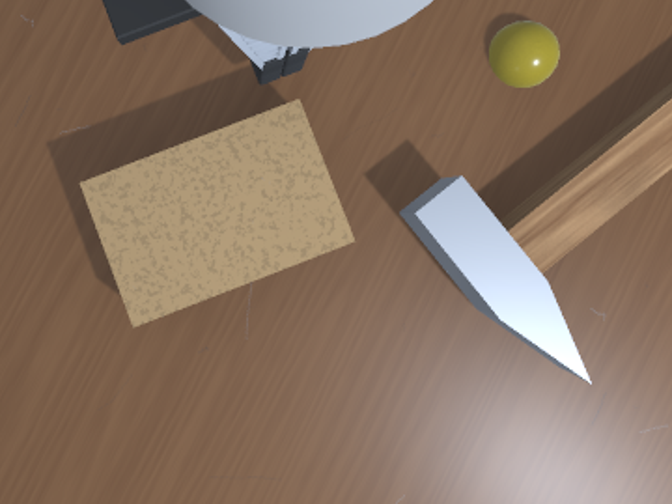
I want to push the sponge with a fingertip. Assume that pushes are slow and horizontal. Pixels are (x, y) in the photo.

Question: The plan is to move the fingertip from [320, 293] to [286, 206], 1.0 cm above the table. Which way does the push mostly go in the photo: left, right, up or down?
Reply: up

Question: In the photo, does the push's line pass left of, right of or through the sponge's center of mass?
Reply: Right of it

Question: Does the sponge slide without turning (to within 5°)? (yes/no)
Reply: no
